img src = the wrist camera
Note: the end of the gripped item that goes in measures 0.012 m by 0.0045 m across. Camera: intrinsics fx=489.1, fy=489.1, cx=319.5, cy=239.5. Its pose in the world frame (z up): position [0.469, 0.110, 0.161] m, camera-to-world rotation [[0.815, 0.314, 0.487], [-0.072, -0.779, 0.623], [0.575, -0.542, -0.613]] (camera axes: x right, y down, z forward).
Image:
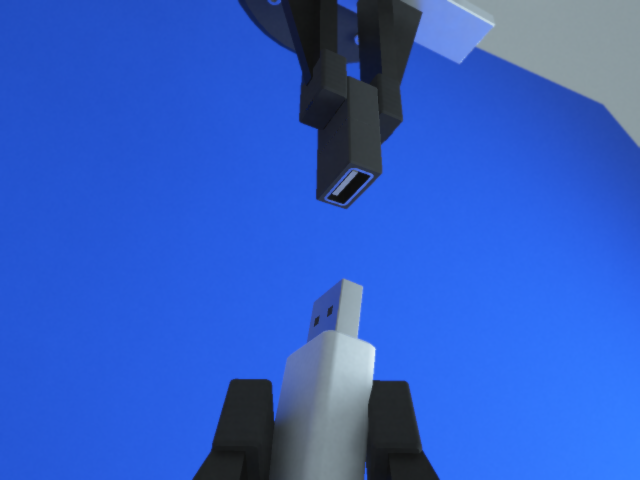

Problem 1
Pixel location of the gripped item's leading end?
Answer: (337, 293)

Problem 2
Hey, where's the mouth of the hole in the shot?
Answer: (348, 187)

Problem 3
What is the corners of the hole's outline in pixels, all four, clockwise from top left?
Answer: (352, 169), (371, 175), (344, 204), (326, 198)

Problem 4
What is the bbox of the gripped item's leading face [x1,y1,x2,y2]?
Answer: [313, 277, 363, 309]

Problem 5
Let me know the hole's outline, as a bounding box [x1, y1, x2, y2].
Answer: [326, 169, 371, 204]

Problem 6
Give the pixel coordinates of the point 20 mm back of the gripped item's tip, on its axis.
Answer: (322, 395)

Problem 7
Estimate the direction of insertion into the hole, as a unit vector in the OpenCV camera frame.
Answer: [0.02, -0.85, 0.52]

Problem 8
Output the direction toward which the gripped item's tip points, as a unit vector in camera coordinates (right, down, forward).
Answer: [0.14, -0.80, 0.59]

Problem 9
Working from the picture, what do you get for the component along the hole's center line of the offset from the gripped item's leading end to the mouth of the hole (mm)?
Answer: 28.4

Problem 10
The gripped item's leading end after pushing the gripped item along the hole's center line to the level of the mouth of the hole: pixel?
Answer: (337, 178)

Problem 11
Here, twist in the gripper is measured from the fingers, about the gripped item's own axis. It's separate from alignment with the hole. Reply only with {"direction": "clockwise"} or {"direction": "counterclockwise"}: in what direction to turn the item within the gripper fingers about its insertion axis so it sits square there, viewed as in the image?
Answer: {"direction": "counterclockwise"}

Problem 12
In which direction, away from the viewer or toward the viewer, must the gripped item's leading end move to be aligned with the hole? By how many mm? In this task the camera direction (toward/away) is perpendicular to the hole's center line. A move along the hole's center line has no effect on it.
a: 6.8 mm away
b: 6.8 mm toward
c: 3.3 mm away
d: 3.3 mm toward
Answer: c

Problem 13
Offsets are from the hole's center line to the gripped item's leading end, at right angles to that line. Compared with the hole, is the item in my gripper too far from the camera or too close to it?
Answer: It's too close to the camera.

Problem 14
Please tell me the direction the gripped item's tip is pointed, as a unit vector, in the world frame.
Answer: [0.15, 0.98, 0.16]

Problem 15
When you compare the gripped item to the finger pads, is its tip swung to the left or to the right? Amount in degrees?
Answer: 7 degrees right

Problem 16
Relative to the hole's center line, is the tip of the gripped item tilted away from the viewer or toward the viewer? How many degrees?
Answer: 5 degrees away

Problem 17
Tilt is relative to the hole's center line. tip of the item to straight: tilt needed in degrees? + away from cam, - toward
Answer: -5°

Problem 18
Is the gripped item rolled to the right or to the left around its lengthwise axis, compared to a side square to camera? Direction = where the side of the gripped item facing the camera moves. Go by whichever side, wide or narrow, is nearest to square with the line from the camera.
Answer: Right

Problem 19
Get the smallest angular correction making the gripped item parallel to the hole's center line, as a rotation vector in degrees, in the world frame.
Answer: [0, -1, 9]

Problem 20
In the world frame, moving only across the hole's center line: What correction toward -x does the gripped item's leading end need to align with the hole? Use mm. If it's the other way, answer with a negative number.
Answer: -4.0

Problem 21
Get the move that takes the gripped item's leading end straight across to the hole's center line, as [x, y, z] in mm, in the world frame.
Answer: [4.0, 0.2, -1.1]

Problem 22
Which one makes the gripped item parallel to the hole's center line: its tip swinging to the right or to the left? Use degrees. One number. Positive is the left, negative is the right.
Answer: 7

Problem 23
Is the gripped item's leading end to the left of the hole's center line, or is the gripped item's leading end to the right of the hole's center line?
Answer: Left
